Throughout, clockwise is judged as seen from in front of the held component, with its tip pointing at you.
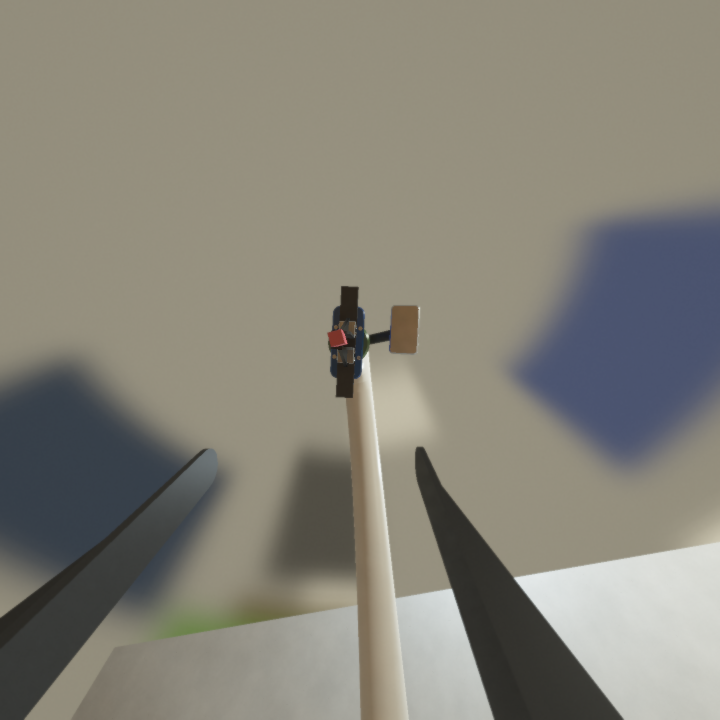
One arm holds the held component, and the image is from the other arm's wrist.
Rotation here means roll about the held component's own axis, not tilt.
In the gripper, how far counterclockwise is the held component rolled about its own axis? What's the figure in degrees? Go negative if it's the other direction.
+17.9
